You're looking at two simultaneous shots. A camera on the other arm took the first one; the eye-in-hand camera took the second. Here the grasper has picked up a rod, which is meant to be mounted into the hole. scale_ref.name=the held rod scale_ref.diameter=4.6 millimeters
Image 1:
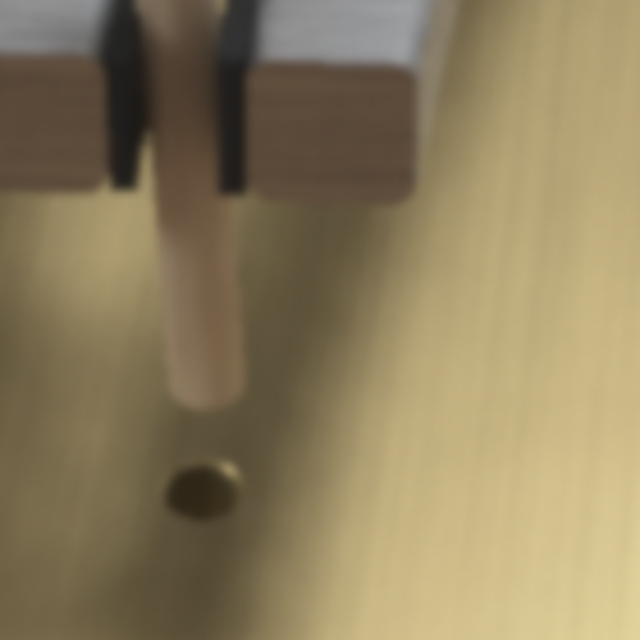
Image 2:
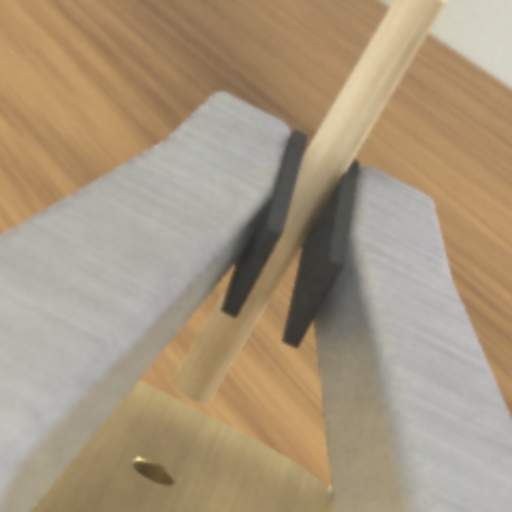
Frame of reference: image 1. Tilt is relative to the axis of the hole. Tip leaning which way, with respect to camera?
Toward the camera.
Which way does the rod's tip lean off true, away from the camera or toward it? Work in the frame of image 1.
Toward
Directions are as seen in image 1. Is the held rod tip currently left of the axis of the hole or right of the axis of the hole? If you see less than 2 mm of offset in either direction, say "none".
none
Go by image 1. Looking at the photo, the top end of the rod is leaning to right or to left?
left
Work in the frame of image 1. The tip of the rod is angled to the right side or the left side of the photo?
It is angled to the right side.
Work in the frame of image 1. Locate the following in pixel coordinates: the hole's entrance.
(202, 490)
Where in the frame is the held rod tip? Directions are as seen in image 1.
(207, 384)
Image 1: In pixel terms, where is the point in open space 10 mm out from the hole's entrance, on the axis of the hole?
(199, 378)
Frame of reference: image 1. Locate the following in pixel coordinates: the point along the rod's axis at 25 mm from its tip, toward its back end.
(182, 56)
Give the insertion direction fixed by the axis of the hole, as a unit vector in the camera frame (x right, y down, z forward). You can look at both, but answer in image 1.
[0.09, 0.72, 0.69]
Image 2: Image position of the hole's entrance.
(153, 471)
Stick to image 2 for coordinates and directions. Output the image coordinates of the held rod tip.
(191, 390)
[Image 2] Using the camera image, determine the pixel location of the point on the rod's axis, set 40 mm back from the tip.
(382, 65)
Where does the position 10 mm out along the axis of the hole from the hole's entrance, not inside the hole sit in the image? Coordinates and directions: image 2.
(197, 390)
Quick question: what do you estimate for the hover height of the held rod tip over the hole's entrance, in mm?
10 mm
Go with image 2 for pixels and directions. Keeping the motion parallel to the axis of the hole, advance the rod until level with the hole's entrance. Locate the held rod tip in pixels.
(149, 469)
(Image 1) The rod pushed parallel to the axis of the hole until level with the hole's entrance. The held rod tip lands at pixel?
(210, 492)
